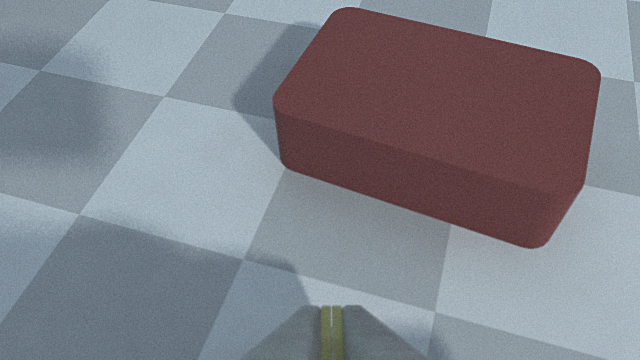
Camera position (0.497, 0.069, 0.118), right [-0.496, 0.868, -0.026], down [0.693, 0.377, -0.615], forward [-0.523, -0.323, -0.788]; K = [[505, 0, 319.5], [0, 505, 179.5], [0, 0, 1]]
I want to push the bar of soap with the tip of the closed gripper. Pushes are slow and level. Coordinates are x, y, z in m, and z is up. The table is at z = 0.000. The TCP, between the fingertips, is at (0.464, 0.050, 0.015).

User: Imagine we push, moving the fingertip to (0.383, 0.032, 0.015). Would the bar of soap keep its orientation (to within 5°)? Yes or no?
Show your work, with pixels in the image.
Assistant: The push goes from (332, 341) to (407, 80).
In the image, it goes mostly up.
The center of mass is at (431, 116). Projected to the push's height, it's at (433, 107).
The push's line passes left of the center of mass.
Pushing up, left of the center of mass, turns it clockwise.
Answer: No

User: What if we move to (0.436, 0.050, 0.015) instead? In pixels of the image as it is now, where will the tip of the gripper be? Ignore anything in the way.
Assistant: (389, 239)
